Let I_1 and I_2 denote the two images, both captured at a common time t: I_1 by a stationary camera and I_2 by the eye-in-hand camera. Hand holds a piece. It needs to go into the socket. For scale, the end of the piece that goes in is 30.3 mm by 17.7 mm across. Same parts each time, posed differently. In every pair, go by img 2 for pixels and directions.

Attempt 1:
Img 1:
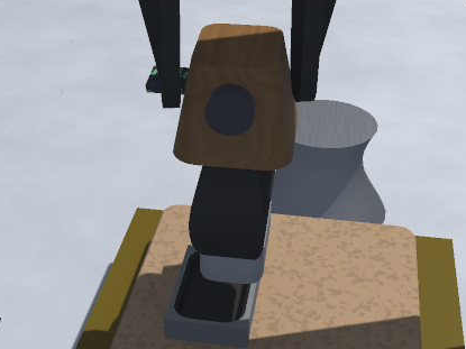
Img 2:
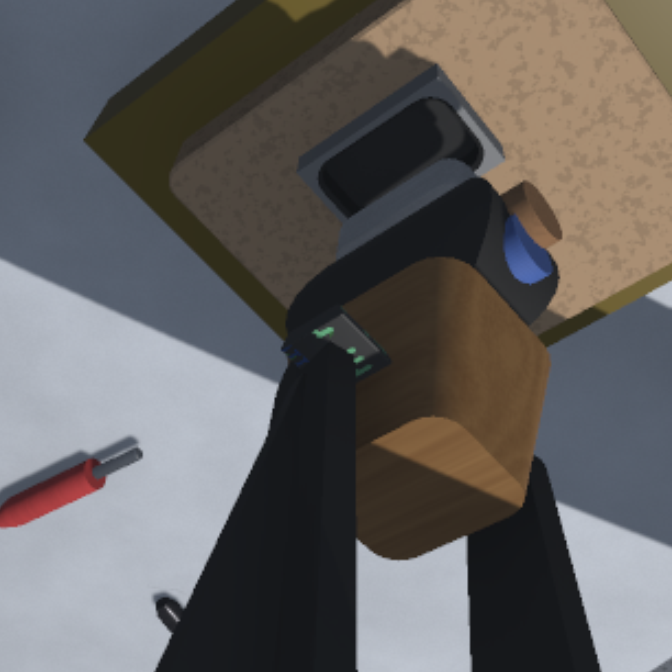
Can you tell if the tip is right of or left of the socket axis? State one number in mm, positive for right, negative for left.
3.5
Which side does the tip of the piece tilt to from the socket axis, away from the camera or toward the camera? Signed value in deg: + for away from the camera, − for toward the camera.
-1.8
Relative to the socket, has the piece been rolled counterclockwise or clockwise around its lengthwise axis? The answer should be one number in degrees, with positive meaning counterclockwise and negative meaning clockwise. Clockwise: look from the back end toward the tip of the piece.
1.2
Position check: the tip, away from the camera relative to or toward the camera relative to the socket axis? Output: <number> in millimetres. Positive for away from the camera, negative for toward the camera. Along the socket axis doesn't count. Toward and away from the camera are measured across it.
4.7
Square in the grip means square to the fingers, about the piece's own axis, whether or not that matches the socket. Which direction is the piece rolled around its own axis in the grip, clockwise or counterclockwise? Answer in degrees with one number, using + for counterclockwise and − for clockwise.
-14.8

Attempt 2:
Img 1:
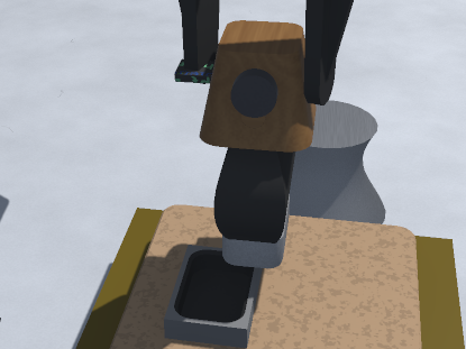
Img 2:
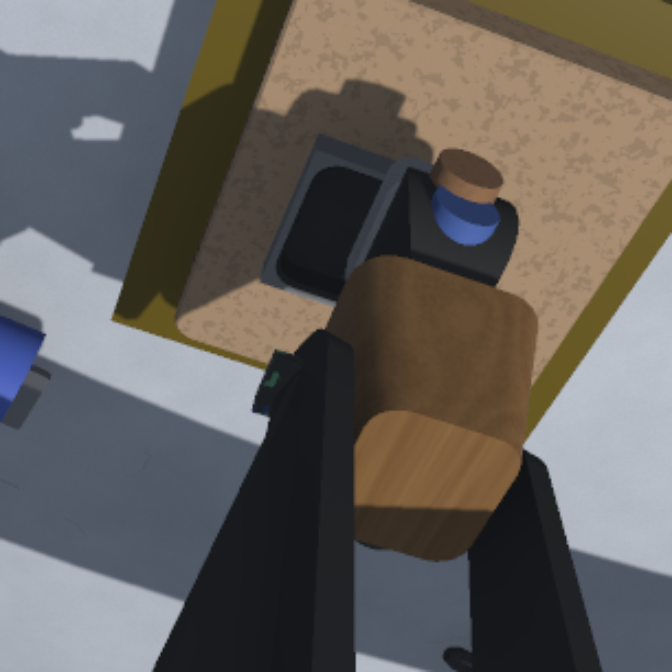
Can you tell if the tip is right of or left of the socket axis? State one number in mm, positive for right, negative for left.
14.1
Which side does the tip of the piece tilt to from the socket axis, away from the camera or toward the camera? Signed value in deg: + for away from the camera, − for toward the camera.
2.1
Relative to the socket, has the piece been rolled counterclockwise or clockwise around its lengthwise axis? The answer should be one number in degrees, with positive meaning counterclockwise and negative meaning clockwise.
0.7
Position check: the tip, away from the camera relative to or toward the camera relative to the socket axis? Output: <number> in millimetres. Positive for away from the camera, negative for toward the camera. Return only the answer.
-9.2
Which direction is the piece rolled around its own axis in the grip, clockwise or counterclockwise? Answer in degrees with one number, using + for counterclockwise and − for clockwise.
15.6

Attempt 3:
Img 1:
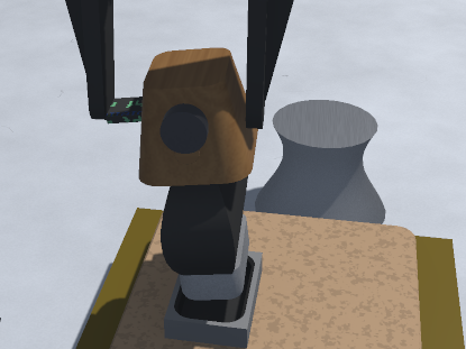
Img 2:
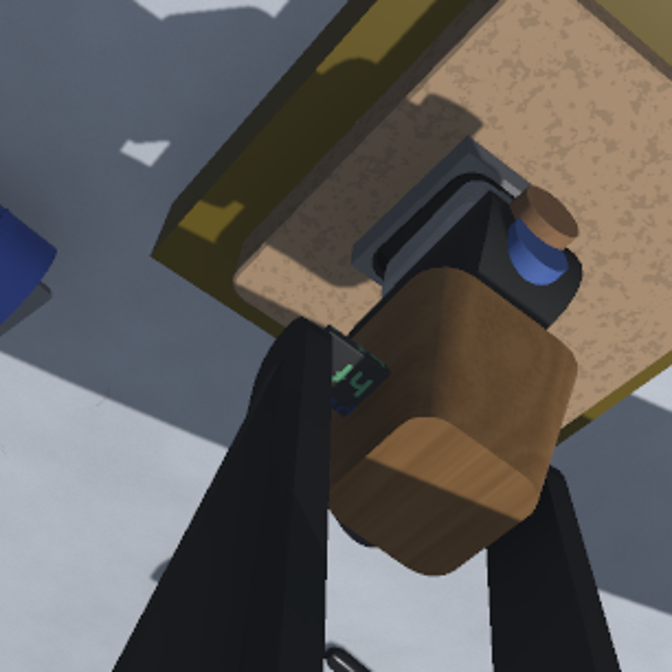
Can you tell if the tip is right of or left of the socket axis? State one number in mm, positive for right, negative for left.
1.8
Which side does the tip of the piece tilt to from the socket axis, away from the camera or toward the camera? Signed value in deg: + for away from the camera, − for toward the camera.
4.8
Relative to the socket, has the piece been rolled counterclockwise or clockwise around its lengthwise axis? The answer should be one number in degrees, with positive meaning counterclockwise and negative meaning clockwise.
3.0
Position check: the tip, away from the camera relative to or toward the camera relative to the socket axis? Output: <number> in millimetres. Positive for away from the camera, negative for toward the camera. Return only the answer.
-1.8
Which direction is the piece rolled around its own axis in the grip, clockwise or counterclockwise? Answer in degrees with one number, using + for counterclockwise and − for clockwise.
0.0

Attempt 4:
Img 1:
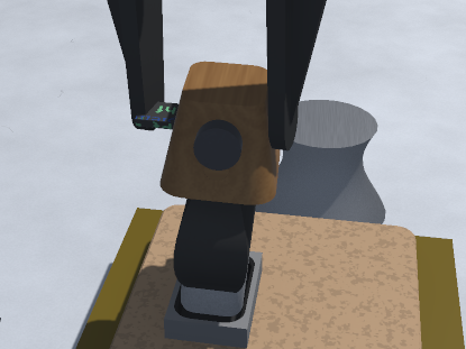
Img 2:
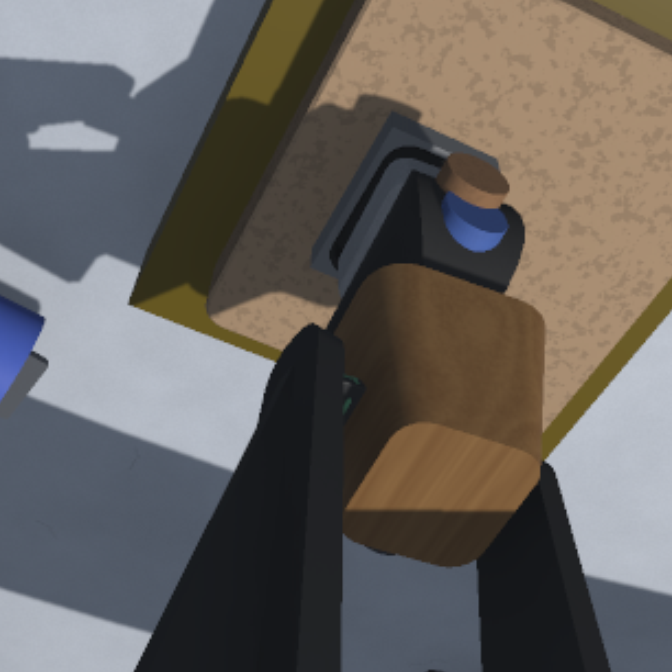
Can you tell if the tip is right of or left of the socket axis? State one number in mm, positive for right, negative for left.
0.0
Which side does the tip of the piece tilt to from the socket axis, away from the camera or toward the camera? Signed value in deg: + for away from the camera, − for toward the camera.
-1.1
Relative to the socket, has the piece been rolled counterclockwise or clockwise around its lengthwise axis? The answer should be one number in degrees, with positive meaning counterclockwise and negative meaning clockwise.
2.8
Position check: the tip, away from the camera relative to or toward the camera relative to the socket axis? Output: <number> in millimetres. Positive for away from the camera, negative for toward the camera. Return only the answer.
0.0
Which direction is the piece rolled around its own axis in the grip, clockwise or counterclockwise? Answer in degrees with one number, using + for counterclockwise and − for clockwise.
12.4

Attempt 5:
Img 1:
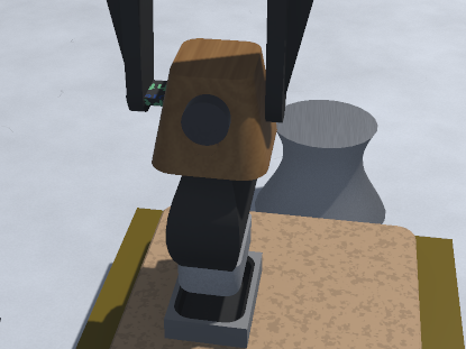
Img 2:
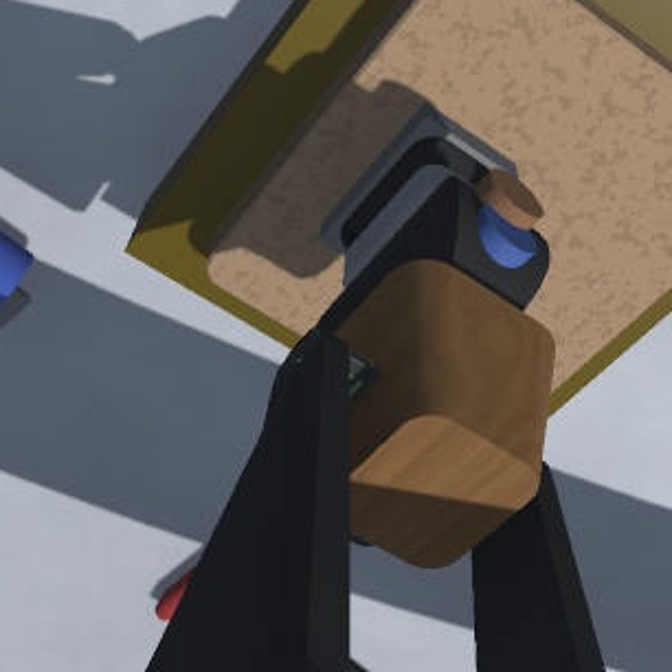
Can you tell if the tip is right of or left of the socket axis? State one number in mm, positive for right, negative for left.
0.0
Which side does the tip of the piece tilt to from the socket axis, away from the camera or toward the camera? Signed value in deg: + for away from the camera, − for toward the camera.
0.0
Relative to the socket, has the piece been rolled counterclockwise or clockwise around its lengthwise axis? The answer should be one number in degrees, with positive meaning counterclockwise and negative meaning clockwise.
0.0
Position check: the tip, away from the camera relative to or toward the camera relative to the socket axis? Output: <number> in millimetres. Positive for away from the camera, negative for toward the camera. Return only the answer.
0.0
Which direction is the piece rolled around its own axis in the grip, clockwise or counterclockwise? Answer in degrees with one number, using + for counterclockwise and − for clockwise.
0.0

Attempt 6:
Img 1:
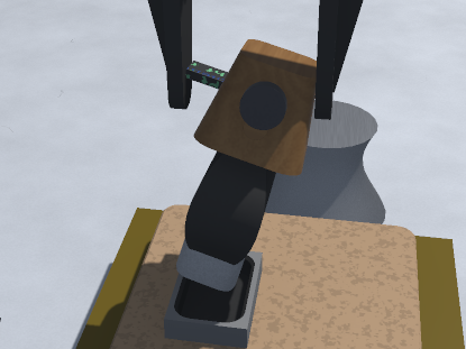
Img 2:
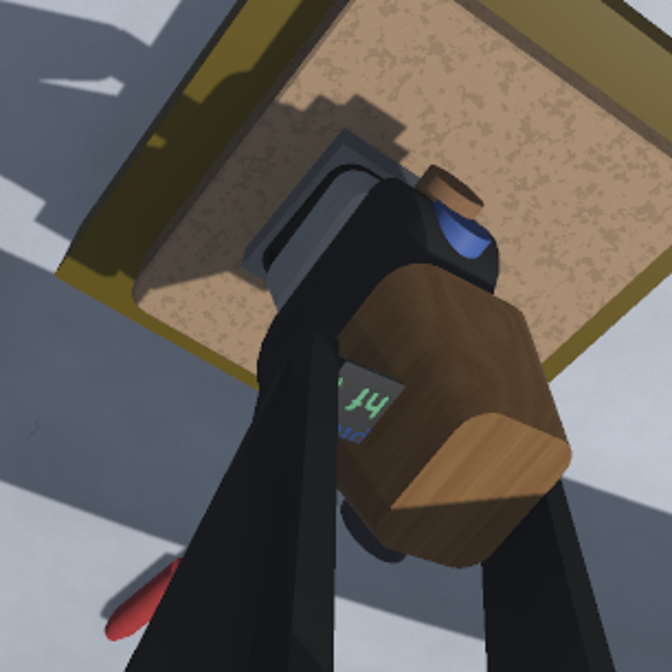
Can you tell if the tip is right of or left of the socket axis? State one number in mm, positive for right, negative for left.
-0.3
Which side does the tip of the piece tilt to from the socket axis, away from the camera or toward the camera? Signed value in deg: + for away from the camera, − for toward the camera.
1.5
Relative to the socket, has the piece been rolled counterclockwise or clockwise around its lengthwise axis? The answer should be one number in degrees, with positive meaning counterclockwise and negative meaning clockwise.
-1.6
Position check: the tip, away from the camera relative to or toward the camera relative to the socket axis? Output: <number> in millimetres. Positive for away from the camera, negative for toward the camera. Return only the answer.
-3.2
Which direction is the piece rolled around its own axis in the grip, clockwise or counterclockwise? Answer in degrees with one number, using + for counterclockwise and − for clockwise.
0.1
